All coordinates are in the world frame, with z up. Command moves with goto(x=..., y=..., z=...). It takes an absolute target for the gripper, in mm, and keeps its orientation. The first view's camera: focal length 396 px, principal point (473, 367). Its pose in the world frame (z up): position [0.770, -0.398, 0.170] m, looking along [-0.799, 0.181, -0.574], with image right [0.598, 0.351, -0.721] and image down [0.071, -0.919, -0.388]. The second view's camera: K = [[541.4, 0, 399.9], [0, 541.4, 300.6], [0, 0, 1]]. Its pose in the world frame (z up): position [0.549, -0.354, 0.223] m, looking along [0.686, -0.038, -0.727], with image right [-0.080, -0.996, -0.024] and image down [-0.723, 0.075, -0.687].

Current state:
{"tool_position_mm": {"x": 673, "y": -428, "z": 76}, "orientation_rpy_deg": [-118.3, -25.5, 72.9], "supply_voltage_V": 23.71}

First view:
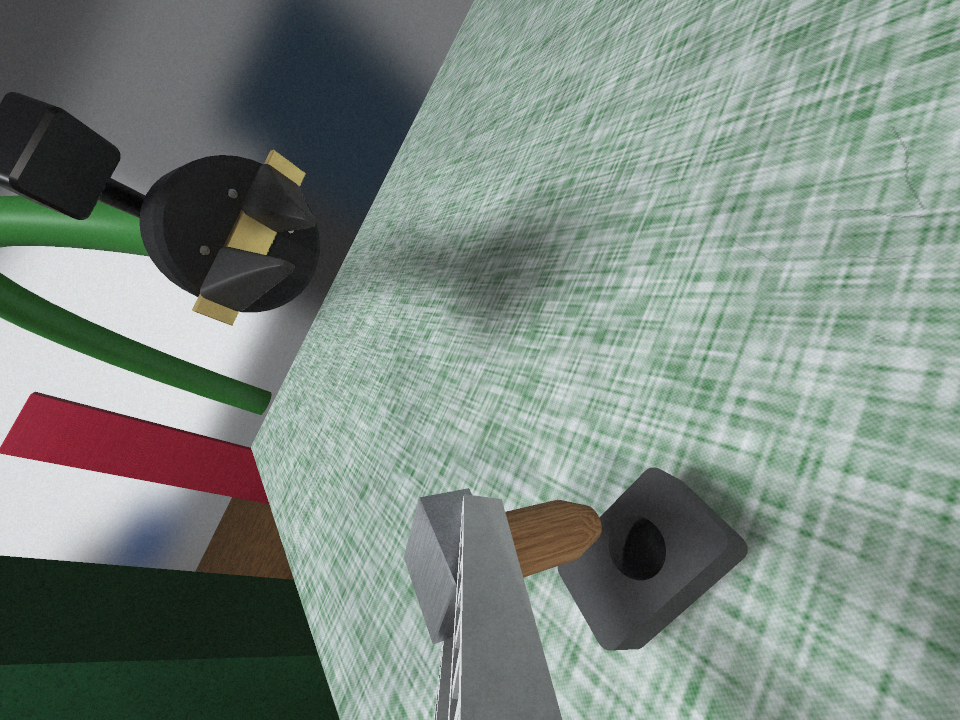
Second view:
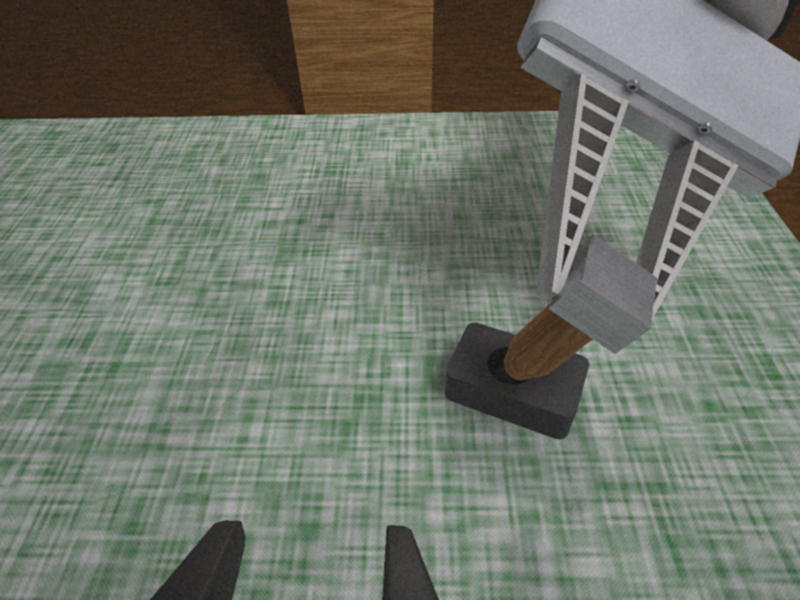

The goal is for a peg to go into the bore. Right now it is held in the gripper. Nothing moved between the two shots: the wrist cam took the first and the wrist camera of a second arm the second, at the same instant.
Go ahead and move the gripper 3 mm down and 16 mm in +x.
goto(x=689, y=-428, z=73)
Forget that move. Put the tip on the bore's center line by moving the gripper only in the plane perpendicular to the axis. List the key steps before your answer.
Now at {"x": 673, "y": -428, "z": 76}
Move by {"x": 12, "y": -2, "z": 0}
x: 673 + 12 = 685
y: -428 - 2 = -430
z: 76 + 0 = 76
Final answer: goto(x=685, y=-430, z=76)
